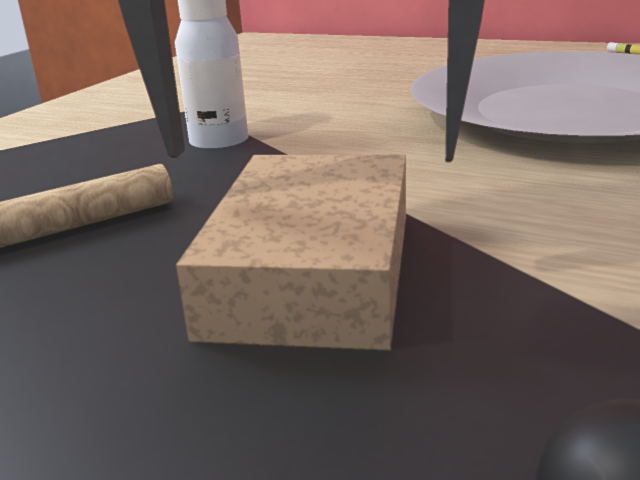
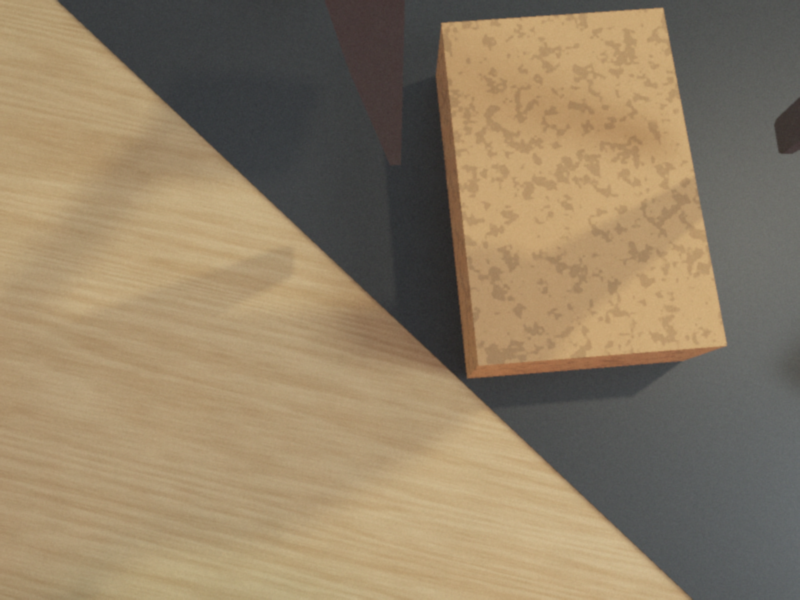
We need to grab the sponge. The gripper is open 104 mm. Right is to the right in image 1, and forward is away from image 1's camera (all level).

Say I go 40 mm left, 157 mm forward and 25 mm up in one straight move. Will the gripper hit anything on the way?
No
